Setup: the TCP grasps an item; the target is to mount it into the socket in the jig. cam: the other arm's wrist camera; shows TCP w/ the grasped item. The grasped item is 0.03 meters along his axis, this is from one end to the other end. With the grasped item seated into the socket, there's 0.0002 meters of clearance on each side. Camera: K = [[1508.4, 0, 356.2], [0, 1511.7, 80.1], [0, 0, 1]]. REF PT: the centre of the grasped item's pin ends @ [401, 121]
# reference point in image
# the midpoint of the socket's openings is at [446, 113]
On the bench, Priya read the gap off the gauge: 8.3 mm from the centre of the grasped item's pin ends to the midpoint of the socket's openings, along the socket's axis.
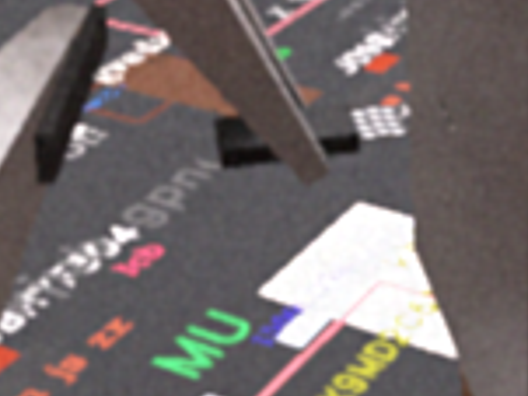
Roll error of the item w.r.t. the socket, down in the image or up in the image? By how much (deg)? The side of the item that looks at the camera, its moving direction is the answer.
Unclear from this view: somewhere between 16° up and 15° down. A closer look or another angle would help.

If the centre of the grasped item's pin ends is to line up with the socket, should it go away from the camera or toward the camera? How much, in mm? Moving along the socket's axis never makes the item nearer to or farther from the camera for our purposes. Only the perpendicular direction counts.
Unclear from this view: probably between 2.0 mm toward and 11.0 mm away. A closer look or another angle would help.

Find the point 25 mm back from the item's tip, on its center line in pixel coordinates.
[248, 139]

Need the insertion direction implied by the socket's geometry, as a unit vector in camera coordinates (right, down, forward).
[0.98, -0.12, 0.15]

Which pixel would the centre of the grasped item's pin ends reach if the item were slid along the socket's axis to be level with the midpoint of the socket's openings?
[450, 114]
